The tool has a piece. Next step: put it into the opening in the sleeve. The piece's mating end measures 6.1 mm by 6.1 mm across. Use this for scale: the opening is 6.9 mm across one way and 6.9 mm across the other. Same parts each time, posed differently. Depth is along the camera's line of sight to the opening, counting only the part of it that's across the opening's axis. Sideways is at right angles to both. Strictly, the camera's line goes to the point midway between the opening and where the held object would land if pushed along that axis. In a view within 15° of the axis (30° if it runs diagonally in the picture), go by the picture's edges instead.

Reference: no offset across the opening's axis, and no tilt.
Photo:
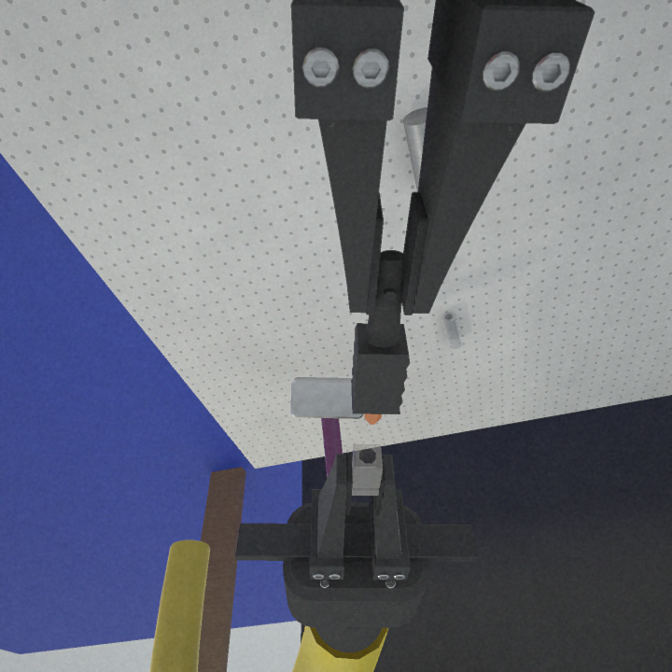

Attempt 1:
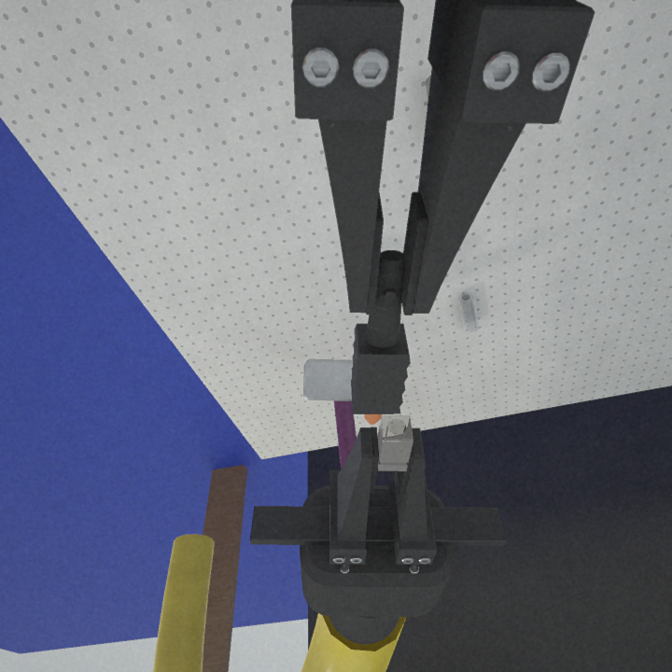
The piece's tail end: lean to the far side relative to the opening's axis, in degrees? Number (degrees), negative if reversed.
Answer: 0.0
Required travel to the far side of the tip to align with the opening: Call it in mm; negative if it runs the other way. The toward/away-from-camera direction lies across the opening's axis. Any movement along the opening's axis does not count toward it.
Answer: 2.0
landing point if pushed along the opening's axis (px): (371, 426)
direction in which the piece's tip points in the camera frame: [-0.02, 0.73, 0.69]

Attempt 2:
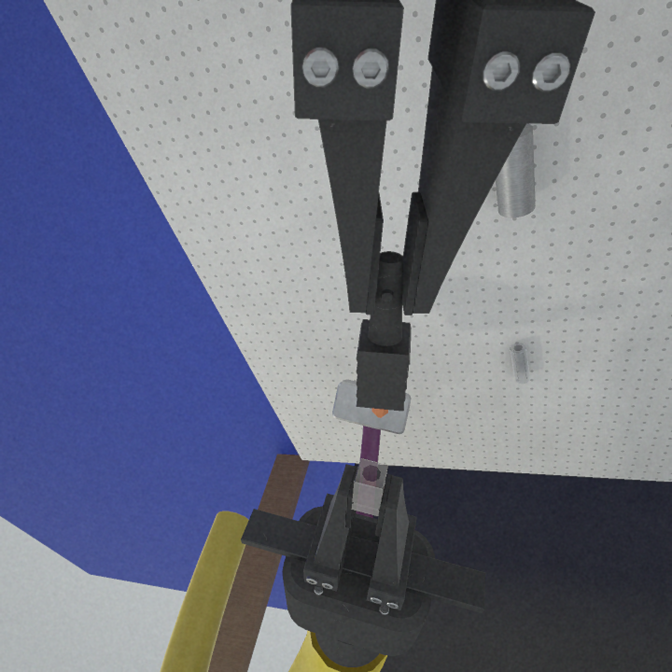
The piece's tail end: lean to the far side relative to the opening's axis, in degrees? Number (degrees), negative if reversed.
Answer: -3.6
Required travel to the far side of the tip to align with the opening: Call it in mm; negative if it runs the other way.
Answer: -11.8
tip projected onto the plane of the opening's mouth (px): (375, 447)
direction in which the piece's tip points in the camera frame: [0.03, 0.69, 0.72]

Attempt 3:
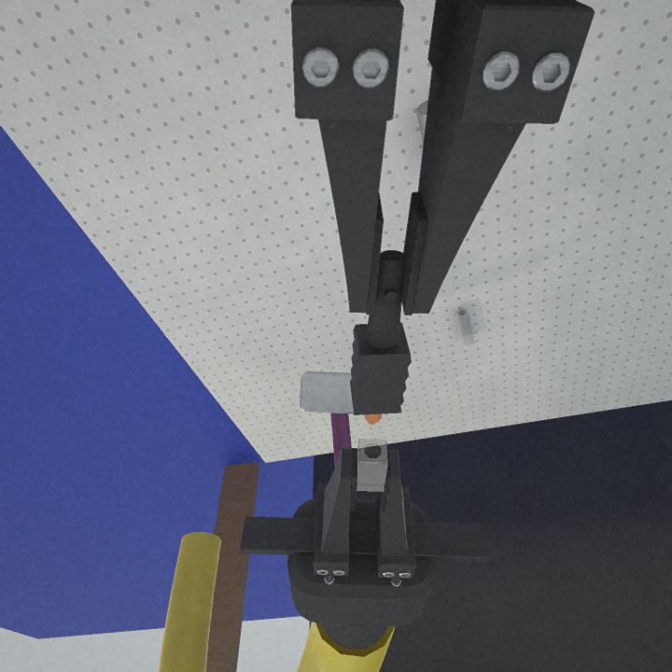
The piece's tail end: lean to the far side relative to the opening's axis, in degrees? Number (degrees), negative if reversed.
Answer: 0.5
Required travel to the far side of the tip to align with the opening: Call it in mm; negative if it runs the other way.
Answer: -0.7
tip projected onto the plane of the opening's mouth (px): (369, 448)
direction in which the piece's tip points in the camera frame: [-0.02, 0.73, 0.69]

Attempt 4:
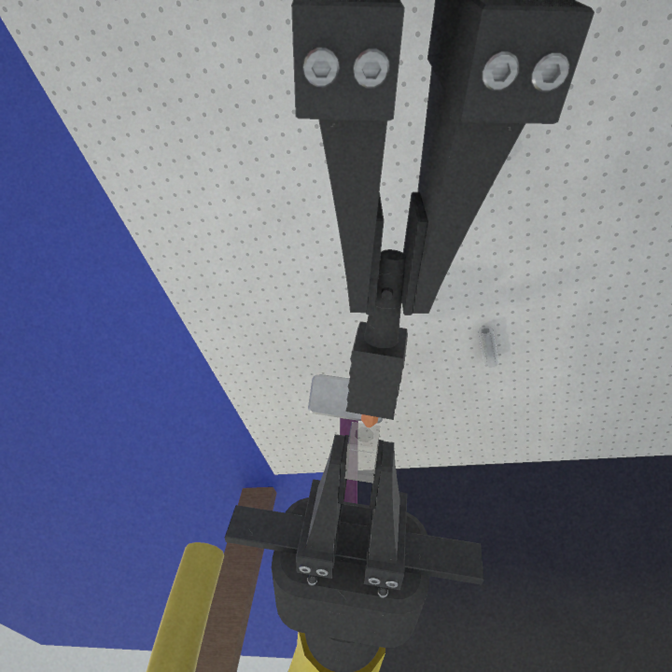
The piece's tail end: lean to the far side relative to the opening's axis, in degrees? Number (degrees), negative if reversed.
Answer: -2.4
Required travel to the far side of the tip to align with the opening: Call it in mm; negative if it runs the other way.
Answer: 0.0
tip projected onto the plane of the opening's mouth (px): (367, 435)
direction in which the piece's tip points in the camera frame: [-0.04, 0.74, 0.67]

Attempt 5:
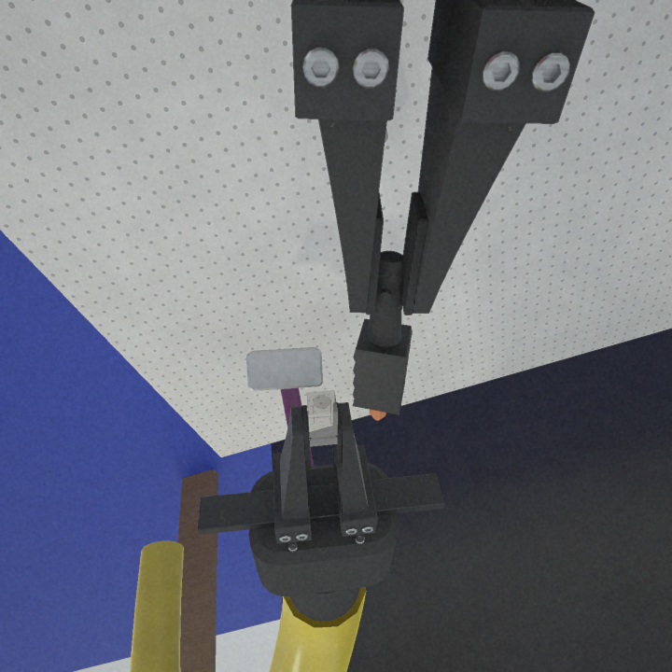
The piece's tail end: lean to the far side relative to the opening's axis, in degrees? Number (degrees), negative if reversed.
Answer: -1.6
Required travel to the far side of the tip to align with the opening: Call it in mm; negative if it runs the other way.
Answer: 7.9
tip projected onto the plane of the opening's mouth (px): (376, 421)
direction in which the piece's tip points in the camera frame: [0.01, 0.70, 0.71]

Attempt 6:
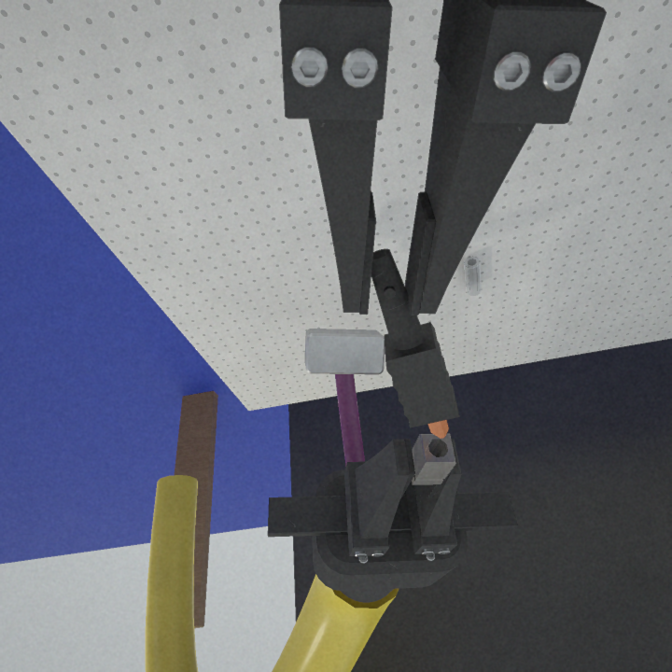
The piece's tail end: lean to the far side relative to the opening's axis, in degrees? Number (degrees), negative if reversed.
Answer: 0.6
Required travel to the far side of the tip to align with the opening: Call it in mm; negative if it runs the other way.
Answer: -1.5
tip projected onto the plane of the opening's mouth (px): (437, 443)
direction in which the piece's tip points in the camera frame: [0.35, 0.78, 0.52]

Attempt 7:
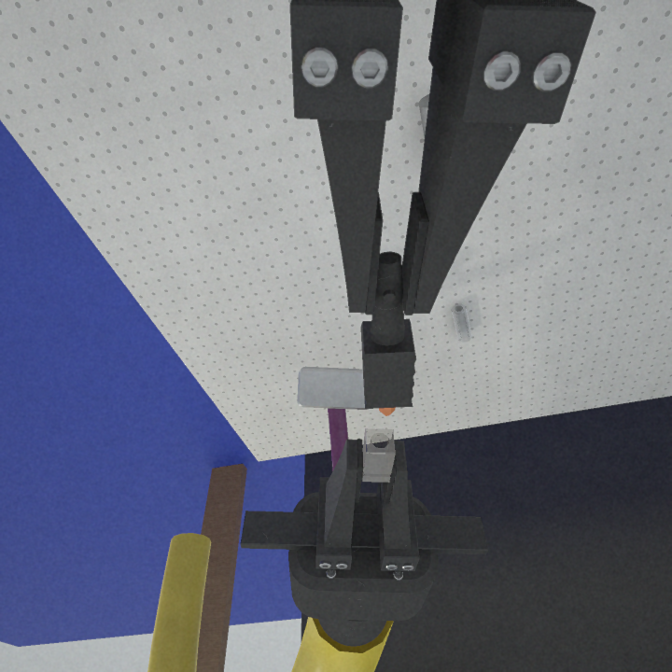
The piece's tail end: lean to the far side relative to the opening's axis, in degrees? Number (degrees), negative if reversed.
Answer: -4.9
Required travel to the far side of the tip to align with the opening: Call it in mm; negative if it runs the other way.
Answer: -2.8
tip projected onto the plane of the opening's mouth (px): (383, 434)
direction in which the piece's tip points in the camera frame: [0.07, 0.68, 0.73]
